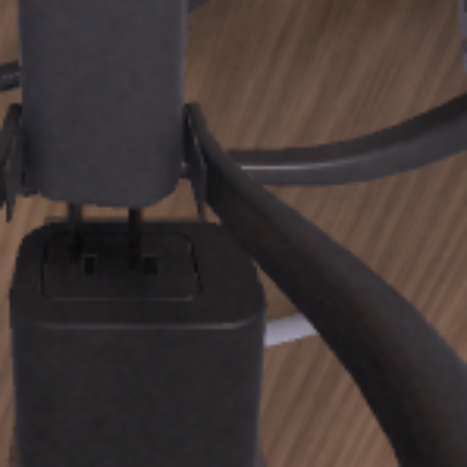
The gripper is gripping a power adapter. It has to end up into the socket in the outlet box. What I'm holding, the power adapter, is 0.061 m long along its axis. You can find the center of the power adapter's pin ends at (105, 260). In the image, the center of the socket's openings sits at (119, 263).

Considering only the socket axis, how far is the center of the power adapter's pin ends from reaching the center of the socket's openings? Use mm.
1.0 mm

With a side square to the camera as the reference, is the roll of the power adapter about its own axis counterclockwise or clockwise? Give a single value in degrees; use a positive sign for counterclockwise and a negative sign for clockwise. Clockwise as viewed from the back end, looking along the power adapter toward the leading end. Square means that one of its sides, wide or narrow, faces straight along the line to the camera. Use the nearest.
-13

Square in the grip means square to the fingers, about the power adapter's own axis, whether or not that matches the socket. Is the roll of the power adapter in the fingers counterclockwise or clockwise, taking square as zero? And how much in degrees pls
clockwise, 13°

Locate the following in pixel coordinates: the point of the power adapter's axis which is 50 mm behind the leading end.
(103, 28)

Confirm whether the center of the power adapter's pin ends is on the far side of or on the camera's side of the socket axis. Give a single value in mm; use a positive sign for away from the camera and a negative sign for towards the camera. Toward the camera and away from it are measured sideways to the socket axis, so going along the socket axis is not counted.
-0.3

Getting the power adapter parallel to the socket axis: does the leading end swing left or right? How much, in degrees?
0°

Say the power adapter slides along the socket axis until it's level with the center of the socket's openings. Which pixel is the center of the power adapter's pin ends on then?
(105, 264)

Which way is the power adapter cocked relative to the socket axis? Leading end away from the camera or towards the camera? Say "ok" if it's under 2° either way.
ok
